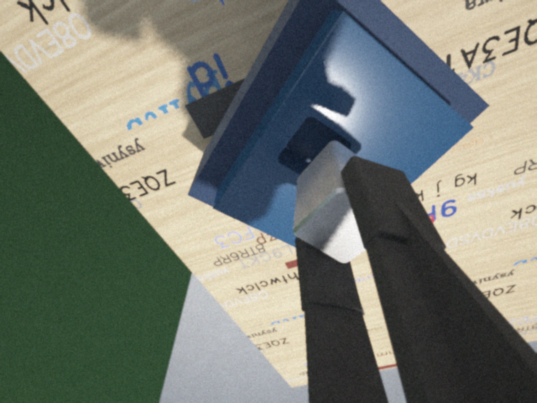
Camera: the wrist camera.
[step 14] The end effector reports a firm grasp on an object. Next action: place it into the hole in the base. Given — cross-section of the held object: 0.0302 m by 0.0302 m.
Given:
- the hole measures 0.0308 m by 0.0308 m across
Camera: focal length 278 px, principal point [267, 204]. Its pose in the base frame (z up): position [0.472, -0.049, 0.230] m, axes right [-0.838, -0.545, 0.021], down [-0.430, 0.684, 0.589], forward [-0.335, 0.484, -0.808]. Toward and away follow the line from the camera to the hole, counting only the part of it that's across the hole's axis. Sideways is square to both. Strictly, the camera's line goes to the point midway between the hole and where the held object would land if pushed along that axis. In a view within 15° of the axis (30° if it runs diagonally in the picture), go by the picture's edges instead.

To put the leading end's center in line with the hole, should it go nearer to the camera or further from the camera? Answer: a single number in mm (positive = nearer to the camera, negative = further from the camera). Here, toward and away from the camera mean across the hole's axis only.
+9

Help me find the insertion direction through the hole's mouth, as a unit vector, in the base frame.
[0.00, 0.00, -1.00]

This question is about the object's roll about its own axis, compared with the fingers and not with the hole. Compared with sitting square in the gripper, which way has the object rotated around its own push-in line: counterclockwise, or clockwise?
It has rotated clockwise, by 13 degrees.

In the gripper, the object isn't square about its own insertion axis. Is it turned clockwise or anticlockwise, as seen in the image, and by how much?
clockwise, 13°

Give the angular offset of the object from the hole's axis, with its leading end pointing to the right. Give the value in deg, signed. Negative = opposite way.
+8

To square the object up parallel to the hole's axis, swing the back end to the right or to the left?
right

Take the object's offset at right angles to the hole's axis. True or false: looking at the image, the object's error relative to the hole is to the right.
True

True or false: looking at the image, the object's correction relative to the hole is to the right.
False

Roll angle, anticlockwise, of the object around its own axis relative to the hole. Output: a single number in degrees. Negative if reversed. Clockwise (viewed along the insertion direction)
-1

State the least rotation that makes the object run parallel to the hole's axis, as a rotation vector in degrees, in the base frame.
[6, -6, 0]

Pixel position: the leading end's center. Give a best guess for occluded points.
[335, 175]

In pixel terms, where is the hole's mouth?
[314, 152]

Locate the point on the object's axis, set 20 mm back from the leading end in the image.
[338, 198]

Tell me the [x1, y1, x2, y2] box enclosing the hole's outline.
[275, 113, 354, 185]

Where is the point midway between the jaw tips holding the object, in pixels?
[342, 209]

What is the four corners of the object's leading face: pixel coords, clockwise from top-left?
[333, 140], [375, 171], [337, 205], [297, 179]

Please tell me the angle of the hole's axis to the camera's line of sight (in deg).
27°

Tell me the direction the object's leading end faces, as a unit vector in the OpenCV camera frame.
[0.13, -0.60, 0.79]

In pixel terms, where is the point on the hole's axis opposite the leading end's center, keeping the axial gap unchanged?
[318, 165]

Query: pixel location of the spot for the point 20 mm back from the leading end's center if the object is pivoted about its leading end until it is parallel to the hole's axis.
[345, 197]

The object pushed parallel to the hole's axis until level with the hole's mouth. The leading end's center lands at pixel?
[329, 161]
